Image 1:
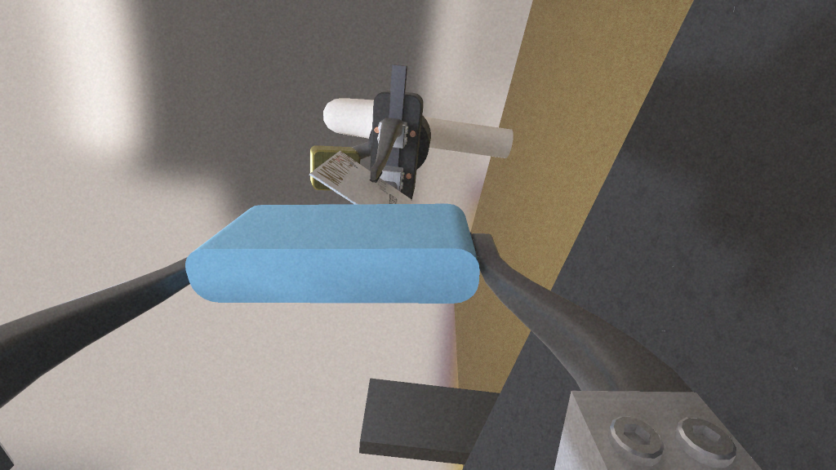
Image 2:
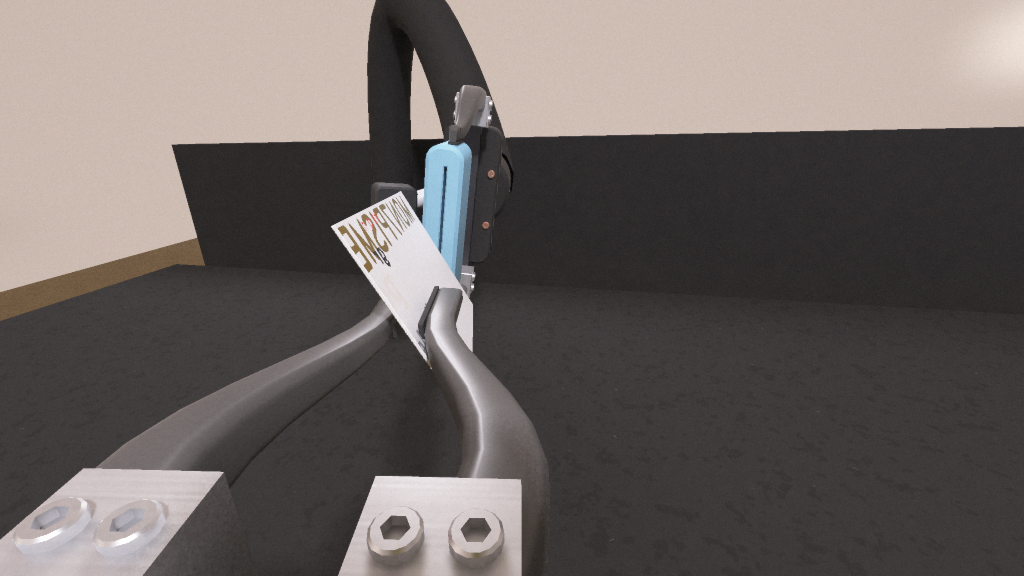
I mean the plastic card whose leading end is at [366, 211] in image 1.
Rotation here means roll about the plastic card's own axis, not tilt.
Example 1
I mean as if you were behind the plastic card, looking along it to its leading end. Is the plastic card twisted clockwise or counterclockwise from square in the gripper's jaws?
counterclockwise
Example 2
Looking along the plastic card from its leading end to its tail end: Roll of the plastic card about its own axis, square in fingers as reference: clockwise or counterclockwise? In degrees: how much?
30 deg clockwise
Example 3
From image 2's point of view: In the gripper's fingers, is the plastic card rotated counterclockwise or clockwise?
counterclockwise
